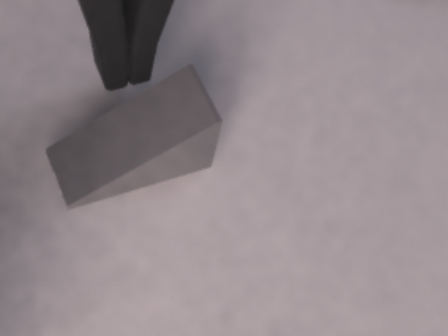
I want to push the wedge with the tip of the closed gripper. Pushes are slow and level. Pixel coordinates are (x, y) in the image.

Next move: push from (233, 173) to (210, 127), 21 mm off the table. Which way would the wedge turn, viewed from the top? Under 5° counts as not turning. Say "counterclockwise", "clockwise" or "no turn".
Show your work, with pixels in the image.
In the image, it goes mostly up.
The center of mass is at (149, 139). Projected to the push's height, it's at (150, 123).
The push's line passes right of the center of mass.
Pushing up, right of the center of mass, turns it counterclockwise.
Answer: counterclockwise
